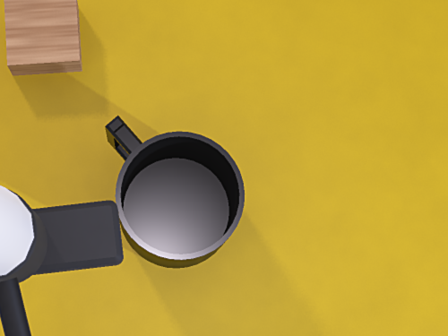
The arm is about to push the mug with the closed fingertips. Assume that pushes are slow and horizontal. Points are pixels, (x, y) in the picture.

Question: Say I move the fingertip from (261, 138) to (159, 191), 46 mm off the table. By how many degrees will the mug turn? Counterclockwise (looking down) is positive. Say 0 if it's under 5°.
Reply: 26

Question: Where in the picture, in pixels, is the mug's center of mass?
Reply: (172, 198)

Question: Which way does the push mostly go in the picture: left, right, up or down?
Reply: left
